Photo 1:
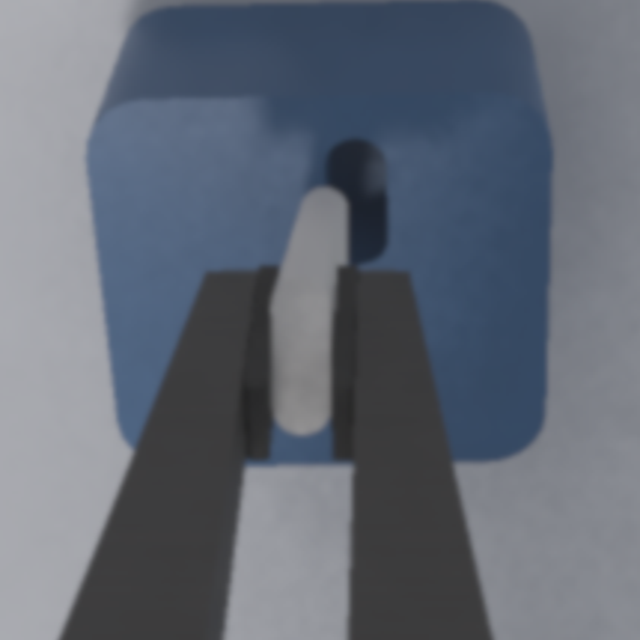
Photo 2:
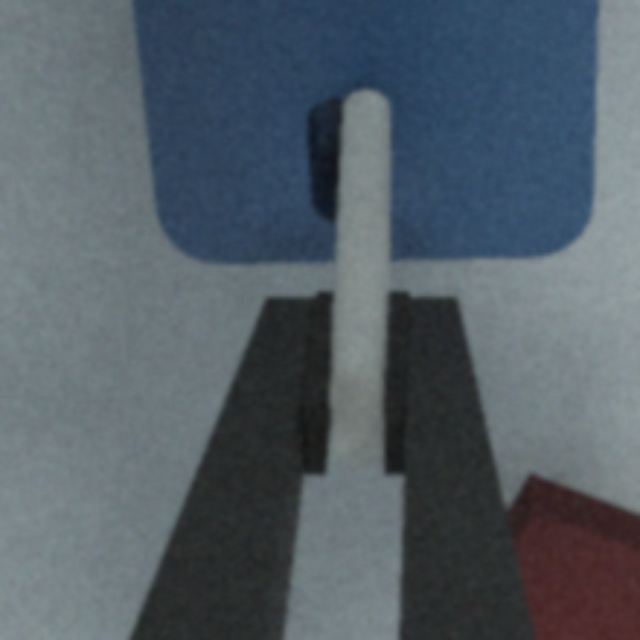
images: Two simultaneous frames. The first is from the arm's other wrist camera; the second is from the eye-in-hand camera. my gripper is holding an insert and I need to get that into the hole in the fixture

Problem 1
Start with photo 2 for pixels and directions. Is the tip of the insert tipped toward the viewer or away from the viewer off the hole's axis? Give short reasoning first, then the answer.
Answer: If it were straight, the insert would be seen about 24° from end-on
It's seen about 40° from end-on
Its rear end leans 40 - 24 = 16° away from the viewer, so its tip points toward the viewer
=> toward

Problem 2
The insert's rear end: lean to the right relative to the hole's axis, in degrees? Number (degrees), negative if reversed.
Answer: 3

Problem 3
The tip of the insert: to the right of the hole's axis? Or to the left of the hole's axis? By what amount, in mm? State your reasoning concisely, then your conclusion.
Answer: Tip at (367, 140), hole at (338, 161)
Gap along the axis ≈ 3.5 mm
Pushed straight in, it lands at (368, 128)
Its miss has a component of 26.5 px to the right
Scale that way ≈ 8.27 px/mm
Offset = 26.5 / 8.27 = 3.2 mm
=> 3.2 mm right

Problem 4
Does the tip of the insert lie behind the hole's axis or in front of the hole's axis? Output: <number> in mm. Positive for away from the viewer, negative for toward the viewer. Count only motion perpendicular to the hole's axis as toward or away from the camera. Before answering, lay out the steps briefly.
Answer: Photo 2: tip at (367, 140), hole at (338, 161)
Photo 1: tip at (324, 250), hole at (357, 202)
Let g be the gap along the axis, d the offset away from photo 2's camera, and s the offset to the right in photo 2
s ≈ 3.2 mm
In photo 2 it looks -3.0 mm out along the axis: 0.41 g + 0.91 d - 0.02 s = -3.0
In photo 1 it looks 5.6 mm out along the axis: 0.47 g - 0.88 d - 0.08 s = 5.6
Solving: g = 3.5 mm, d = -4.8 mm
=> -4.8
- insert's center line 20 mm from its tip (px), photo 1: (315, 293)
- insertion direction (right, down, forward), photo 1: [0.00, -0.47, 0.88]
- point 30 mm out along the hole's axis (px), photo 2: (322, 279)
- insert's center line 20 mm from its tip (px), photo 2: (363, 257)
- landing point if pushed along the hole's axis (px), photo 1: (325, 235)

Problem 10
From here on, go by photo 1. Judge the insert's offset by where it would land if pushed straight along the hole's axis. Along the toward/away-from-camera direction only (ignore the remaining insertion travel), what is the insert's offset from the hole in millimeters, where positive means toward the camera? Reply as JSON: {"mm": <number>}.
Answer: {"mm": -4.6}

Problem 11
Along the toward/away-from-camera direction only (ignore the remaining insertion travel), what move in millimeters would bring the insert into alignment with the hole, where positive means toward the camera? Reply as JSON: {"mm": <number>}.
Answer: {"mm": 4.6}
